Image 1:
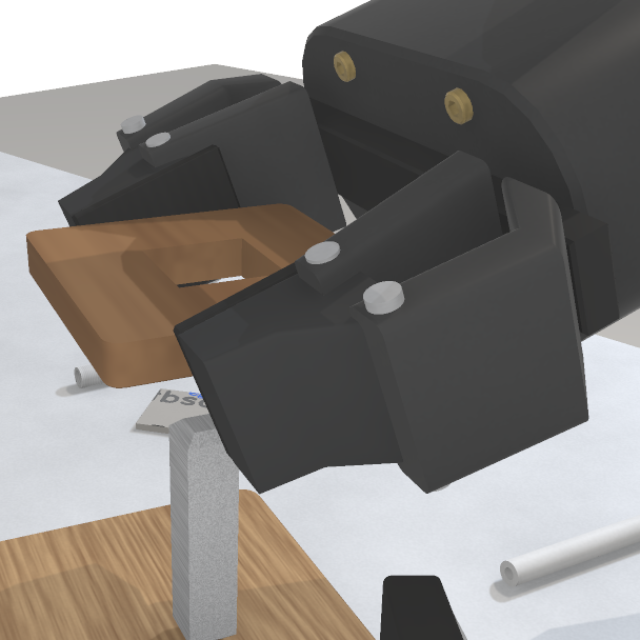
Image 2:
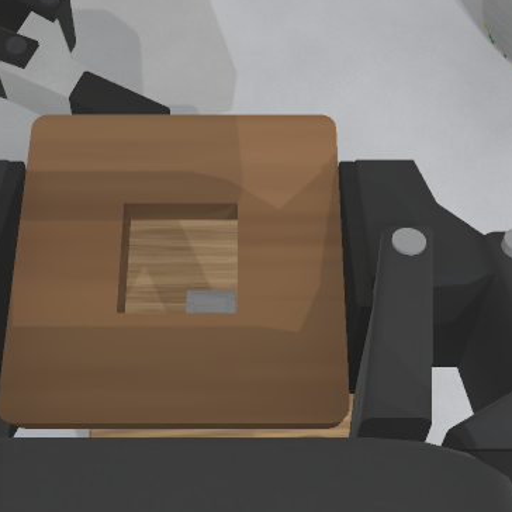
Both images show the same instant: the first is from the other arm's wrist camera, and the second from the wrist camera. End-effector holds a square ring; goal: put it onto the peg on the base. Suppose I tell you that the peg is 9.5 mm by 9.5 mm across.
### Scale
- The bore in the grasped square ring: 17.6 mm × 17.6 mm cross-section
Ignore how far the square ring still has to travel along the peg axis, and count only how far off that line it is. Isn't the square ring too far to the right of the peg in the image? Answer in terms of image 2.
No
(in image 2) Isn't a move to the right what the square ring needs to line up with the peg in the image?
Yes
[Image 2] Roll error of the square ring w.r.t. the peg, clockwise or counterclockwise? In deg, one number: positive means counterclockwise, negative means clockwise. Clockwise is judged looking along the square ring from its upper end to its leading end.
0
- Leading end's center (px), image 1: (212, 301)
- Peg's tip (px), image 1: (203, 422)
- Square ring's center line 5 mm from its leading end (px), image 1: (212, 271)
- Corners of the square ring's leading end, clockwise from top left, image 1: (26, 269), (285, 237), (426, 337), (108, 391)
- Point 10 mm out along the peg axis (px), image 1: (203, 370)
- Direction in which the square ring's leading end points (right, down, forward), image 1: [-0.01, 0.88, 0.47]
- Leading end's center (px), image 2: (182, 271)
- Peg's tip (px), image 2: (210, 311)
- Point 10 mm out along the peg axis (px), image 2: (207, 295)
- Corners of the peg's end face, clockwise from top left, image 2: (196, 297), (225, 297), (224, 325), (195, 325)
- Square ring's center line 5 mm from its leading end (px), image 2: (180, 260)
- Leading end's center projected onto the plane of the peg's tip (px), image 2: (193, 312)
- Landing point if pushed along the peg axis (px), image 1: (212, 430)
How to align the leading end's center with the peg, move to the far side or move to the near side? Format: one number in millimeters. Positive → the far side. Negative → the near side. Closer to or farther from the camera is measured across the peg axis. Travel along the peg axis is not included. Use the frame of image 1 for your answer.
2.9
